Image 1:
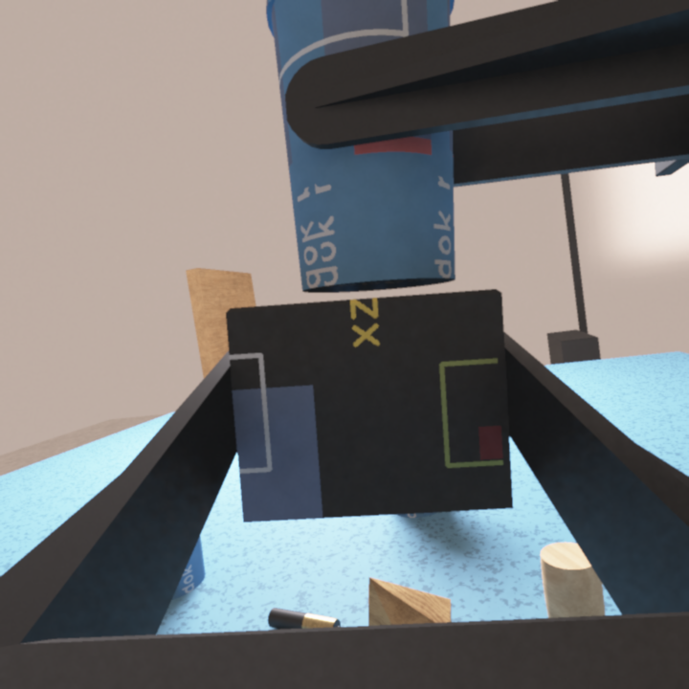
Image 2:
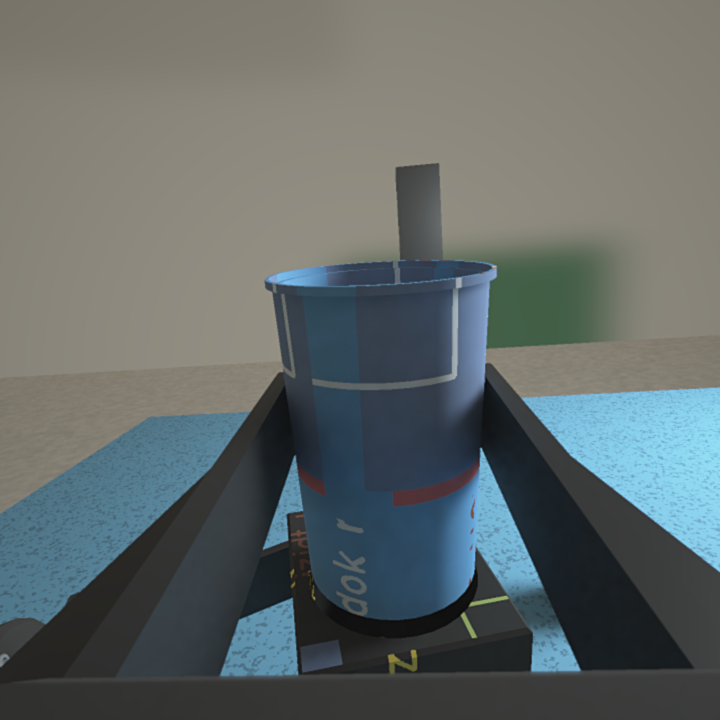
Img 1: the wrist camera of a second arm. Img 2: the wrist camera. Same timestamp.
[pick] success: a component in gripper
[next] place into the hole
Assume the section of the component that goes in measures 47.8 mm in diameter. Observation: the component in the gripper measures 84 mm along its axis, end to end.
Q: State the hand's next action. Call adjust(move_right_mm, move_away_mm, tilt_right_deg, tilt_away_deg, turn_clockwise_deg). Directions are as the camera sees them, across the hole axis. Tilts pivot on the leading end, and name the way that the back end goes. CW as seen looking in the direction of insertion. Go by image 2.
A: adjust(0.0, 0.0, 0, 0, 0)
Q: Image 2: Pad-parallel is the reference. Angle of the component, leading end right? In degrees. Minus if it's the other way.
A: 0
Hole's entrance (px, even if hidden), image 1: [378, 301]
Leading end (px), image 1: [377, 286]
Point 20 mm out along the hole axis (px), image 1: [374, 237]
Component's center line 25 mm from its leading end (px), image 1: [372, 206]
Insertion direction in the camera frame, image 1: [0.07, 1.00, 0.05]
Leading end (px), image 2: [392, 557]
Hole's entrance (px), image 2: [392, 570]
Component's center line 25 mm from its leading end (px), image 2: [388, 481]
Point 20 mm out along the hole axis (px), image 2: [390, 512]
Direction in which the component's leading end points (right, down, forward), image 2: [0.06, 0.96, 0.27]
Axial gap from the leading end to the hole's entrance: 4.7 mm
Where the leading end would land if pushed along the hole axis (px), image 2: [392, 570]
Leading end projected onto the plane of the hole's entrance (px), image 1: [378, 301]
